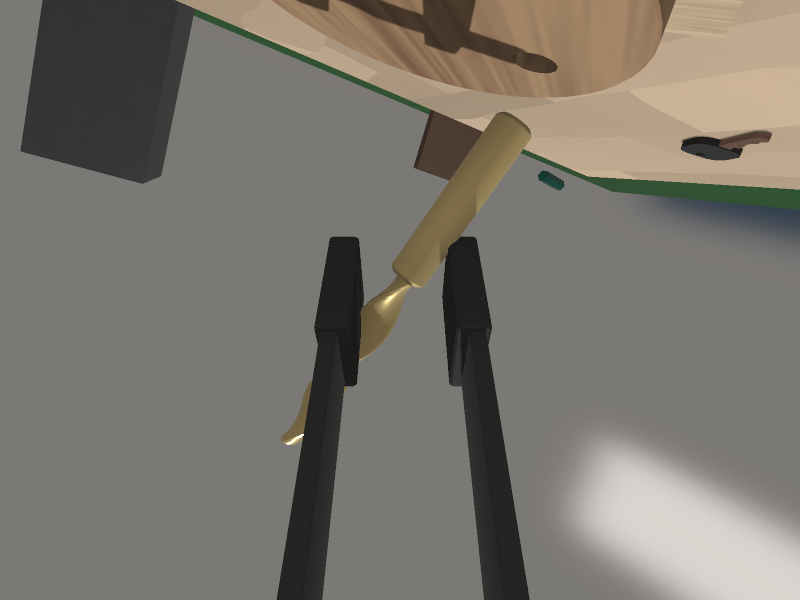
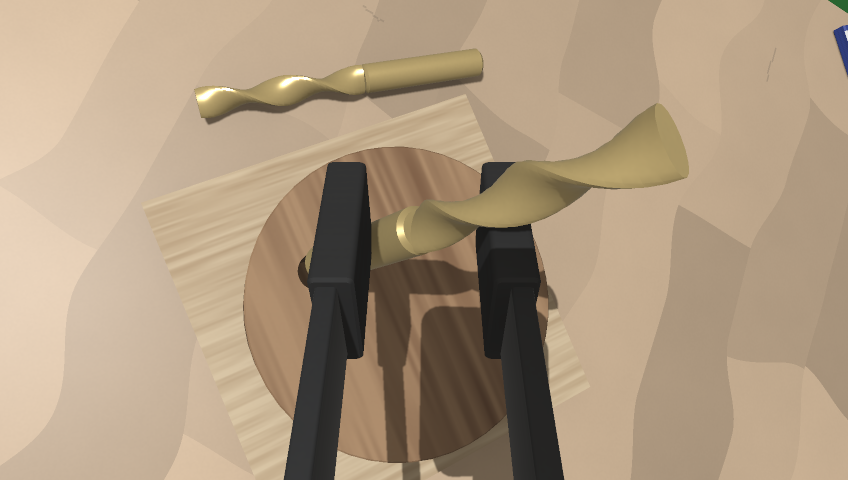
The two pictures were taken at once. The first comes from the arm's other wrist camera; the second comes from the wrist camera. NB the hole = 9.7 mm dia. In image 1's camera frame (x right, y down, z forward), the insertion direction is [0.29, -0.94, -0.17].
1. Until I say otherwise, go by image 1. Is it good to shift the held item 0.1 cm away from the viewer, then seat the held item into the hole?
No. That move goes the wrong way. Tilt the held item's tail end 18 degrees to the right, pivoting on its leading end. Move the held item 0.1 cm toward the viewer. Then guide it straight in.
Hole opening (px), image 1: [534, 63]
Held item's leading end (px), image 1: [516, 122]
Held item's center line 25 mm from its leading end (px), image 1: [447, 220]
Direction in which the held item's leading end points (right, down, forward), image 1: [0.57, -0.80, -0.21]
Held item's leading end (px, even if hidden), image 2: [321, 264]
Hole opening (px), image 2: [317, 271]
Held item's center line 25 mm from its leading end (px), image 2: [375, 245]
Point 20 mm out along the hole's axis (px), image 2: [328, 262]
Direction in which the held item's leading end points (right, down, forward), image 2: [-0.57, 0.18, 0.80]
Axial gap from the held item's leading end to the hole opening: 1.2 cm
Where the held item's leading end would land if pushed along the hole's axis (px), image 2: [315, 268]
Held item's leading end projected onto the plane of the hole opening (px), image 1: [535, 64]
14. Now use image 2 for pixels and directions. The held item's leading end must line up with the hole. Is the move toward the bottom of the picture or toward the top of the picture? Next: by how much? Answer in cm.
0.1 cm down
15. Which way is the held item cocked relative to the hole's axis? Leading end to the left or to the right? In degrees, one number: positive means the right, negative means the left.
-18
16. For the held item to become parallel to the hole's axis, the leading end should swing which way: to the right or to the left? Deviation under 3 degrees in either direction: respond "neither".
Right
